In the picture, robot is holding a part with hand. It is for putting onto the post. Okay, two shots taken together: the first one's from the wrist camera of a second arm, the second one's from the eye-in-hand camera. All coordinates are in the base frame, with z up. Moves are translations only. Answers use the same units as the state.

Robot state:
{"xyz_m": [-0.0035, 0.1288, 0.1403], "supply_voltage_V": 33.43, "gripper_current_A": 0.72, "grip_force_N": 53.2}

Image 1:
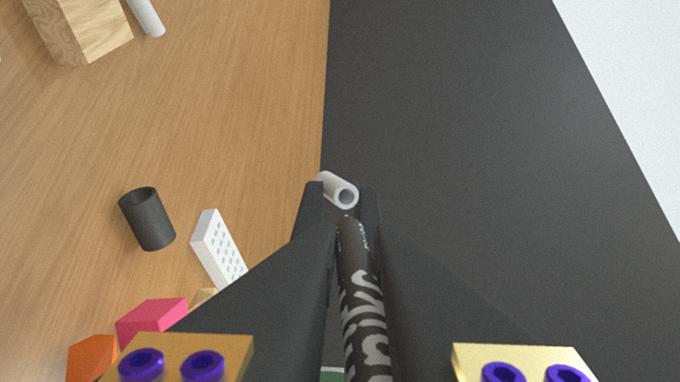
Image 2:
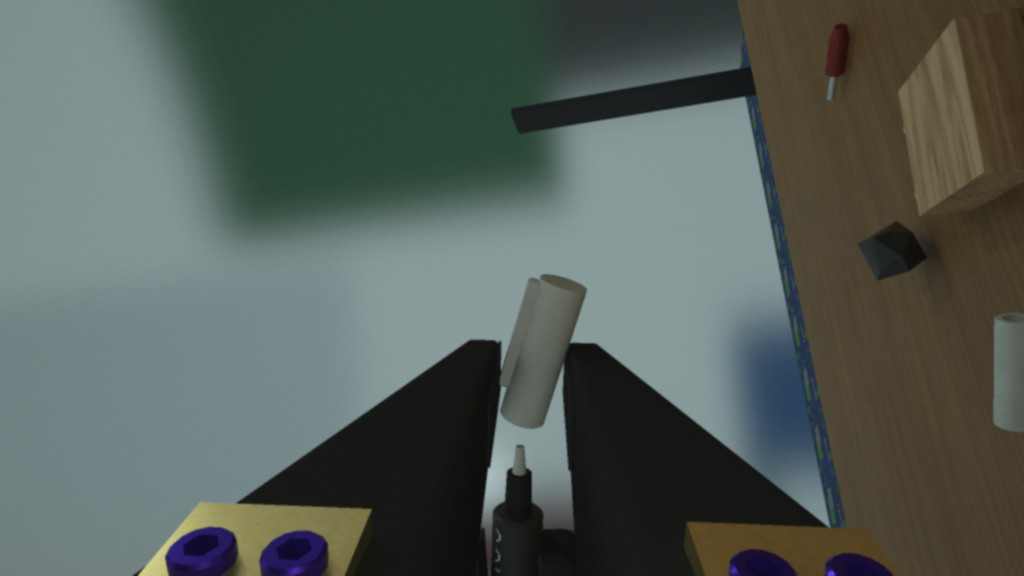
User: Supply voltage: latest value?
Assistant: 33.43 V

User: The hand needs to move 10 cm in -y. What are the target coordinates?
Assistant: [-0.0035, 0.0288, 0.1403]
